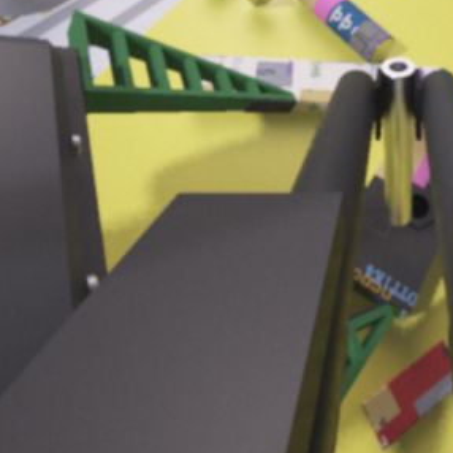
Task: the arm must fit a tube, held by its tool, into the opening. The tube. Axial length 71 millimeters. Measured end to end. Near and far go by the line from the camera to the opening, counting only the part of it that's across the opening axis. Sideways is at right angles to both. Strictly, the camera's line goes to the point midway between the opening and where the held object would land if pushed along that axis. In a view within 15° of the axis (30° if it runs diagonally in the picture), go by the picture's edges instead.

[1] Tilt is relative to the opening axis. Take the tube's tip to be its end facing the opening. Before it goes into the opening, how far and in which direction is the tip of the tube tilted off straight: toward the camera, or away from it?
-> 9° toward the camera
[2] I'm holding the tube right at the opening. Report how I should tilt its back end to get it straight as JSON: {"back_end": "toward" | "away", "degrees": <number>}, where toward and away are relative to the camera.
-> {"back_end": "toward", "degrees": 9}
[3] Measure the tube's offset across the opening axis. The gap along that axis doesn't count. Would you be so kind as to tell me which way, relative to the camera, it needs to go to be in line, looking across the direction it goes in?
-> Away from the camera
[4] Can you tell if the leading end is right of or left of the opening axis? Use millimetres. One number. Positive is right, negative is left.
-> -4.8
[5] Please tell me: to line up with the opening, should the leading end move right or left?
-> Right
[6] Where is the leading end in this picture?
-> (398, 214)
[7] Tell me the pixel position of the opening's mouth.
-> (417, 205)
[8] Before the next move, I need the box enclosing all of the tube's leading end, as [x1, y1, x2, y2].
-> [385, 204, 411, 226]
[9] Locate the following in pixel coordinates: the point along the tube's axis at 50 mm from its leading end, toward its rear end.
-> (398, 119)
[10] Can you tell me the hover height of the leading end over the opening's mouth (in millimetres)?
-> 15.2 mm
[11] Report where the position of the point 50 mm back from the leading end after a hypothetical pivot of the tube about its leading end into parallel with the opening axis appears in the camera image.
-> (429, 155)
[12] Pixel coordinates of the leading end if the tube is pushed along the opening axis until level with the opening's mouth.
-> (391, 227)
